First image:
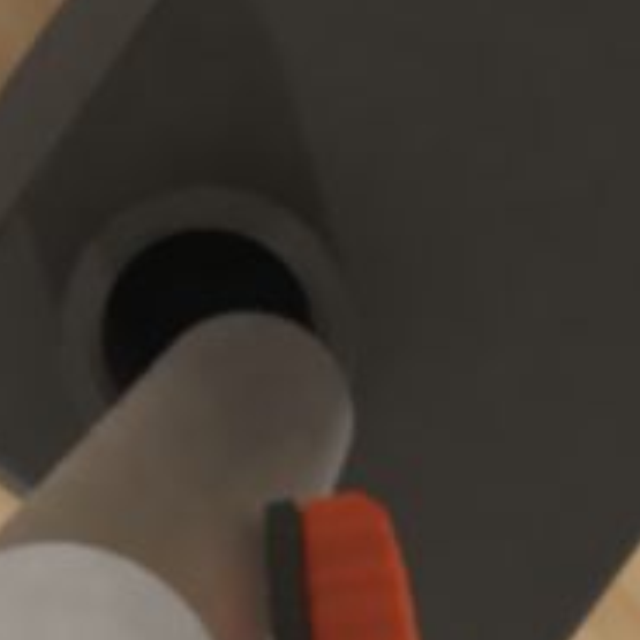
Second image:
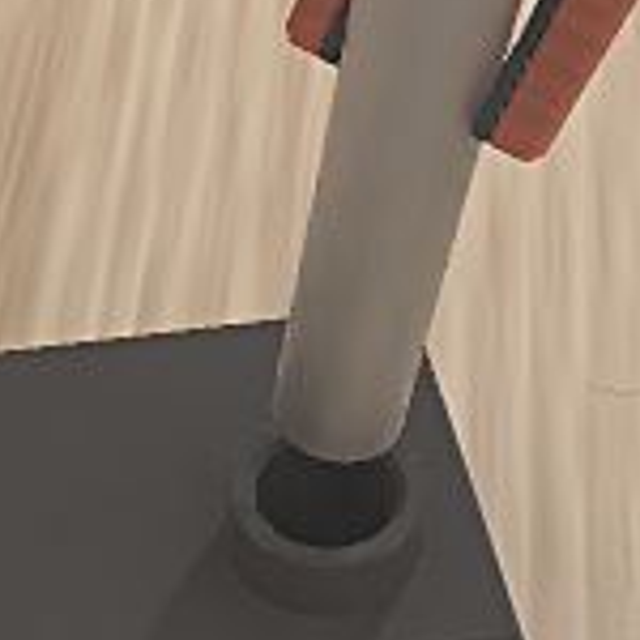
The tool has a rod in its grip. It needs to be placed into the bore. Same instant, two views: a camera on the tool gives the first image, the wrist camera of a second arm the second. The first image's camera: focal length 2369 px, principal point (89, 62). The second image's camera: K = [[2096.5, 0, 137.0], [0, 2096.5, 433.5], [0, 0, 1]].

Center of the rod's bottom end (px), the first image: (249, 414)
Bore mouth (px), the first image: (206, 336)
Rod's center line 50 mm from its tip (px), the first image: (141, 585)
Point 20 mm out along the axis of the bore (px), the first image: (203, 373)
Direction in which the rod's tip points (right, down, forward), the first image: [0.18, -0.04, 0.98]
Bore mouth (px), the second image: (326, 487)
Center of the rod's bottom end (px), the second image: (337, 409)
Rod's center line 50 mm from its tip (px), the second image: (415, 88)
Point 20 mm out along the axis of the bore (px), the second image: (334, 367)
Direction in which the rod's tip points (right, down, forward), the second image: [-0.08, 0.62, 0.78]
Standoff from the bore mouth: 7.0 mm
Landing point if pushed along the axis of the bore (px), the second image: (335, 450)
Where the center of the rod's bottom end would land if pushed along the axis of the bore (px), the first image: (248, 399)

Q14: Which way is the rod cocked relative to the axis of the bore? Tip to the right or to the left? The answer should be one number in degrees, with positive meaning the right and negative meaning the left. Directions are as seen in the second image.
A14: -6.3

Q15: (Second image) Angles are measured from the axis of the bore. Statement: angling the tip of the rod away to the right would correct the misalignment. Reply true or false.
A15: true

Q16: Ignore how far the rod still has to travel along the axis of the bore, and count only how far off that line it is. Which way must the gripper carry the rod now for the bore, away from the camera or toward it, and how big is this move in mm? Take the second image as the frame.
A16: Toward the camera, 5.9 mm.

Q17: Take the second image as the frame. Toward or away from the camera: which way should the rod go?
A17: Toward the camera

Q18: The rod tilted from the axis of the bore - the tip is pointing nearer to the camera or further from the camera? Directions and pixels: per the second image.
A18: Further

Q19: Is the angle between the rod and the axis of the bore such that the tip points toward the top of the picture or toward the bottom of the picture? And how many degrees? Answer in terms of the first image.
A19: Up, 1.4 degrees

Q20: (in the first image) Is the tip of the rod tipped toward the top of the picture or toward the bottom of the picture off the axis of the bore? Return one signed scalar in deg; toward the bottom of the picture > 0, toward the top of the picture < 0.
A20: -1.4
